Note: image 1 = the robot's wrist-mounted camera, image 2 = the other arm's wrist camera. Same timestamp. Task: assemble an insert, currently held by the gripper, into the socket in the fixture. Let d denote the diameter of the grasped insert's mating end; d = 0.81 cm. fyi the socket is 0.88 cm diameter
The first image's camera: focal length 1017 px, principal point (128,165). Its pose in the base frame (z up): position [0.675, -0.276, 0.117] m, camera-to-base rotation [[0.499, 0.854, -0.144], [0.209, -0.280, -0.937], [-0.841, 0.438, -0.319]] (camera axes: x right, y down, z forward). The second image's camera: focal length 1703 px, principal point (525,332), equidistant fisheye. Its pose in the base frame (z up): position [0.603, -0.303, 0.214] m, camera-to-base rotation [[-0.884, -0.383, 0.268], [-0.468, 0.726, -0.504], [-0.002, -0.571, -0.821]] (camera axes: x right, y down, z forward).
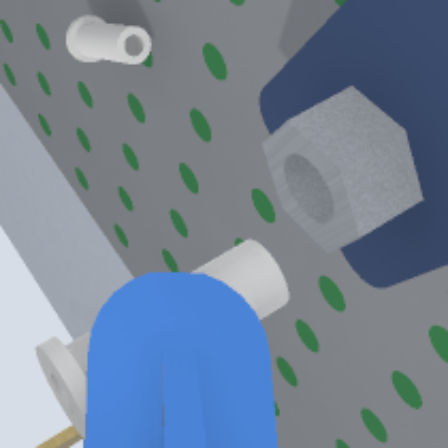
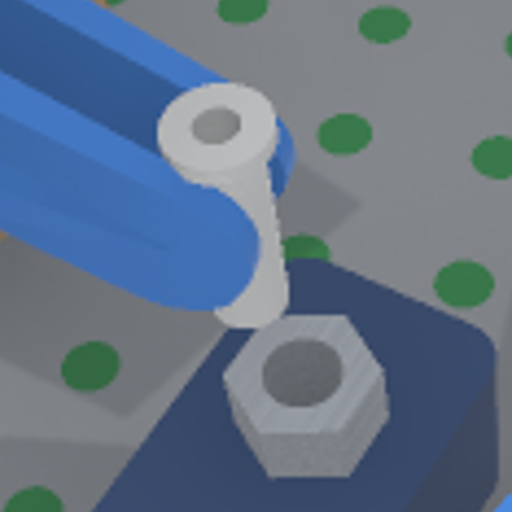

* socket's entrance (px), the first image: (308,188)
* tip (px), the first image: (265,272)
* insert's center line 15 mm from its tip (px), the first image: (151,340)
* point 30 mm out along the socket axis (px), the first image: (82,318)
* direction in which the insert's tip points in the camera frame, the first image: [0.84, -0.45, 0.30]
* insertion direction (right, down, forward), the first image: [0.84, -0.44, 0.32]
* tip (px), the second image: (250,297)
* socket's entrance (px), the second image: (302,372)
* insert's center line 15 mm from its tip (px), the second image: (231,203)
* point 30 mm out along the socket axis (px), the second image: (267,193)
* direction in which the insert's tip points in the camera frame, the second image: [0.00, 0.59, 0.81]
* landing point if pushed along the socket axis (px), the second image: (261,348)
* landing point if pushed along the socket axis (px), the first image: (332,232)
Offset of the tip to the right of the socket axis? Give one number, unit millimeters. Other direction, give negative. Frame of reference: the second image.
-3.7
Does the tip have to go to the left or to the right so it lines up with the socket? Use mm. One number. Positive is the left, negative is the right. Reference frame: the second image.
-3.7
